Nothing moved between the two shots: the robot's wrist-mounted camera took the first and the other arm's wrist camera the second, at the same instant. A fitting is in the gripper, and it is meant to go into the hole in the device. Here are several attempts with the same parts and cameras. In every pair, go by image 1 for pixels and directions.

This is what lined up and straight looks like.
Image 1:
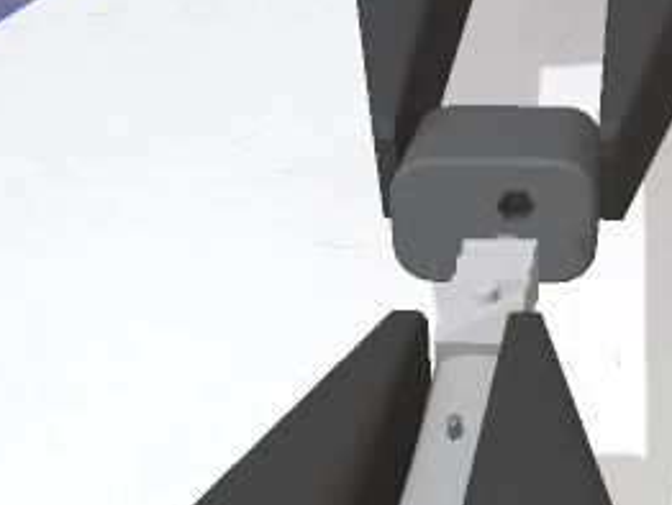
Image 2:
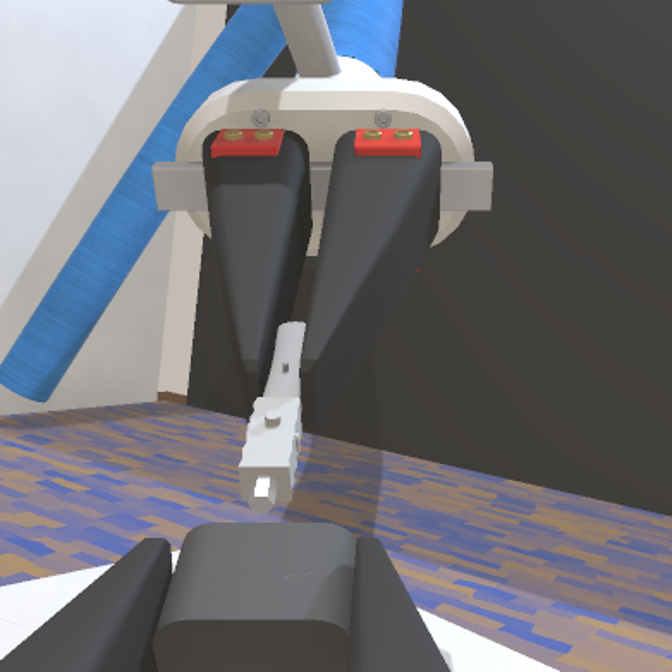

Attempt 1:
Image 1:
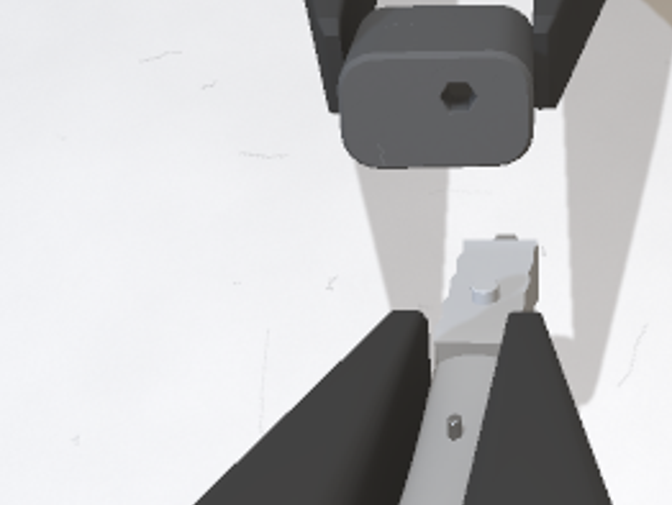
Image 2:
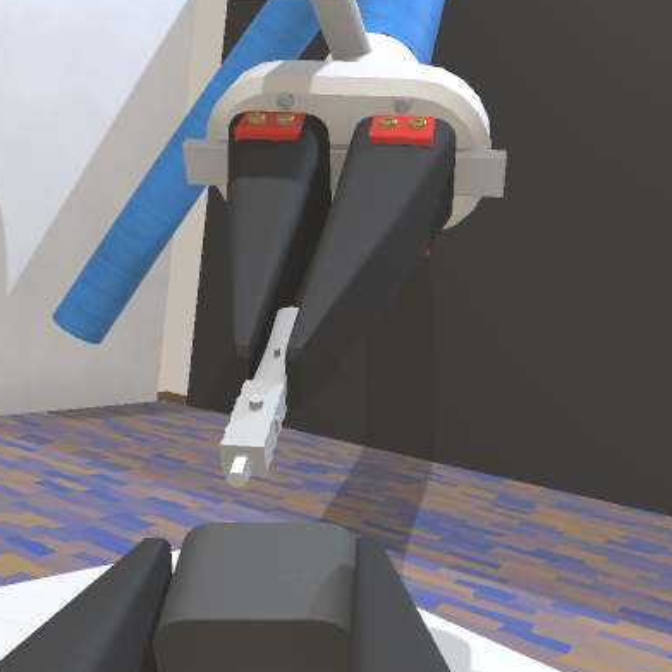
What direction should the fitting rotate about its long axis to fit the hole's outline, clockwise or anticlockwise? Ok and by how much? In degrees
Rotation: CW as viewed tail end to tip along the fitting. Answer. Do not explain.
0°
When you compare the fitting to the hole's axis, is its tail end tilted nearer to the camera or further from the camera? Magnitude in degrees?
3° nearer
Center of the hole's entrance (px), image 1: x=458, y=97
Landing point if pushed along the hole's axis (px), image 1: x=512, y=147

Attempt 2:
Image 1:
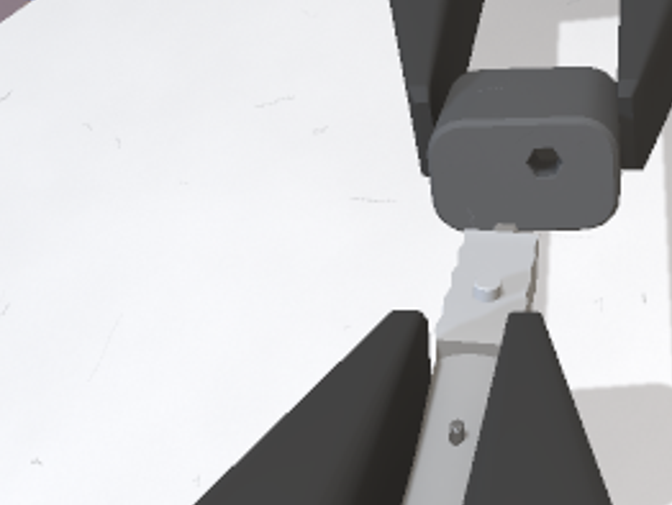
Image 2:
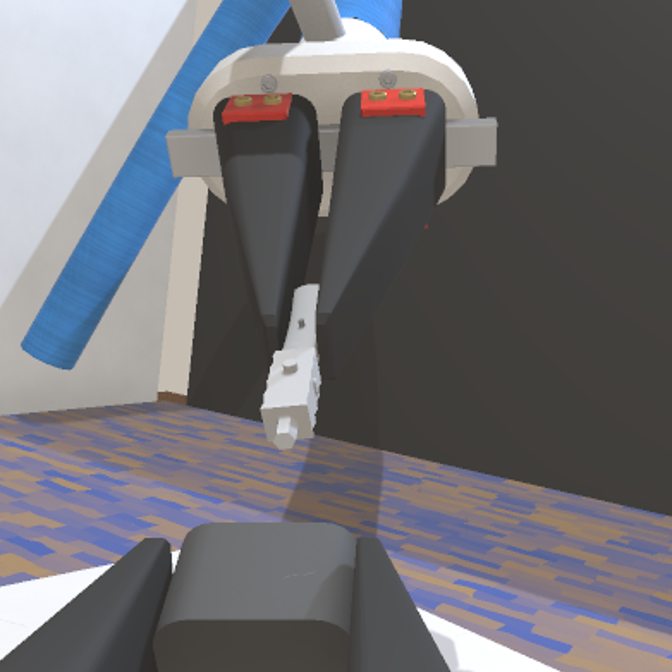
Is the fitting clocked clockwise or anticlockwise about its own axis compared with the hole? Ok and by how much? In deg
7° clockwise
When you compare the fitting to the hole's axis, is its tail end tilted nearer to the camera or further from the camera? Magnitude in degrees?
0°
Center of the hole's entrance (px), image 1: x=544, y=163
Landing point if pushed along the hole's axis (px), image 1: x=526, y=146

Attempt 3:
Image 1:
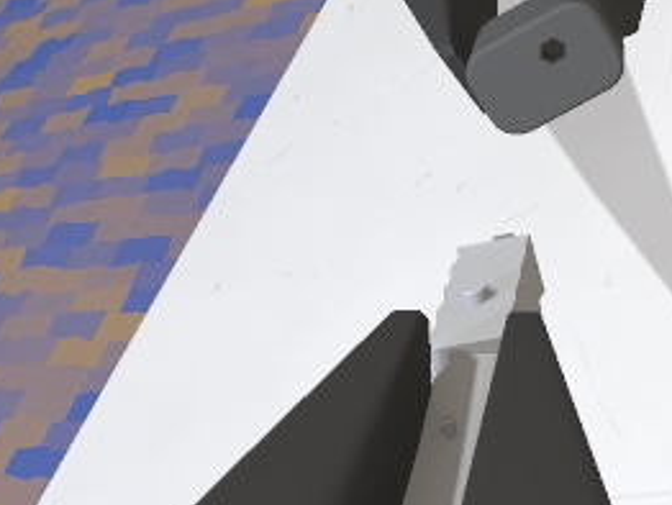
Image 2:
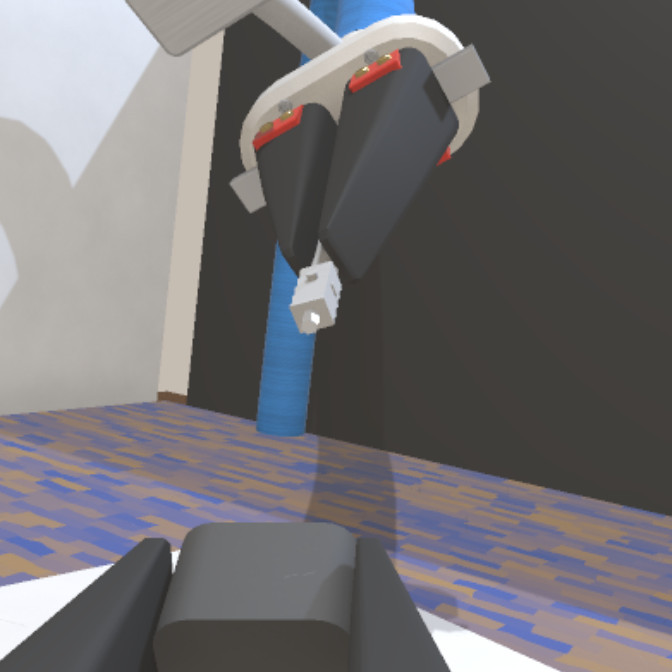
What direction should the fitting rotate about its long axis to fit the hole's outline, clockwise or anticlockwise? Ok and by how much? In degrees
17° anticlockwise
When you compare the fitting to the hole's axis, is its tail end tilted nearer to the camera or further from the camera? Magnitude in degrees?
1° further
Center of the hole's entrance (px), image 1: x=553, y=52
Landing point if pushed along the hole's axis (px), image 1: x=540, y=60
